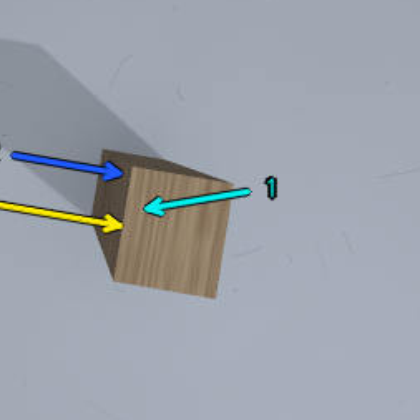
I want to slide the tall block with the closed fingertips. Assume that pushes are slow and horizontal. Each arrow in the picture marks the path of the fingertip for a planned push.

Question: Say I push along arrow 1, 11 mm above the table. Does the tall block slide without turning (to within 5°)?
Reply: No

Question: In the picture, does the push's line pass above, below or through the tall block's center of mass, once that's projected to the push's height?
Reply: Below it

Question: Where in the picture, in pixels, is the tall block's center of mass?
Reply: (145, 205)

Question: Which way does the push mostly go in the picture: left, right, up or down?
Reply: left
